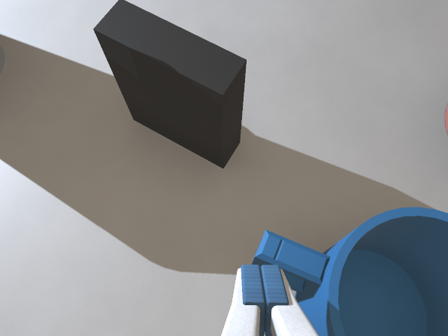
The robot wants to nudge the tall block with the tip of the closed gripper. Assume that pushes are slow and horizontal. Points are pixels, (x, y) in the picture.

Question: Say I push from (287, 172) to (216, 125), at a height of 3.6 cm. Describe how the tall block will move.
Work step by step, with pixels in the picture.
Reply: In the picture, it goes mostly left.
The center of mass is at (179, 95). Projected to the push's height, it's at (180, 102).
The push's line passes through the center of mass.
Pushing left, through the center of mass, slides it with almost no turn.
Answer: It slides along with almost no turn.
